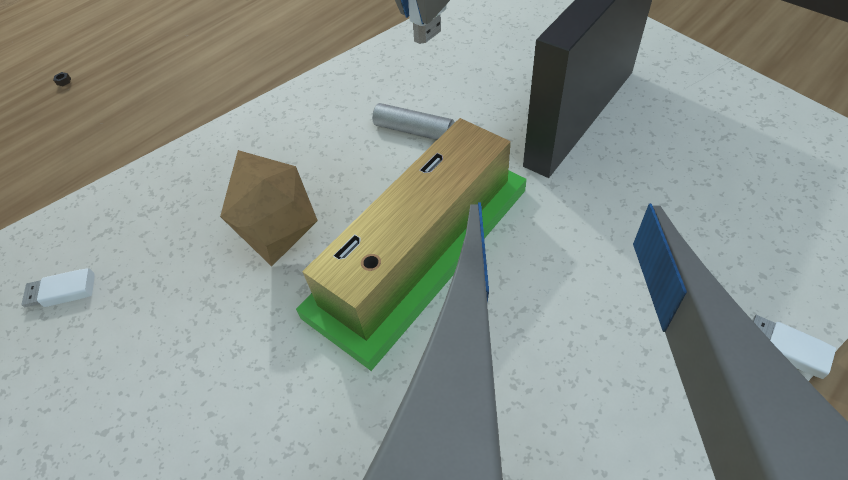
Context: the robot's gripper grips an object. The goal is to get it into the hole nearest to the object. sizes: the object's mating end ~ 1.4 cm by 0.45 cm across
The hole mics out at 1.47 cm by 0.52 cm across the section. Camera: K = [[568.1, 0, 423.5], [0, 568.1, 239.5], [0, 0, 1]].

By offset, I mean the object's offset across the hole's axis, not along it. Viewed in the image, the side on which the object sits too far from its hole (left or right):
Right
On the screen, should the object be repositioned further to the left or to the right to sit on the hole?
It should be repositioned further to the left.
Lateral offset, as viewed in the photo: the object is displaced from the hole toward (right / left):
Right
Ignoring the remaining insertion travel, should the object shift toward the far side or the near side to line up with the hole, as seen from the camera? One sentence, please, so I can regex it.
It should shift toward the far side.
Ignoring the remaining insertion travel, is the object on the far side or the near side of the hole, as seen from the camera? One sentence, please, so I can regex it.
It is on the near side.
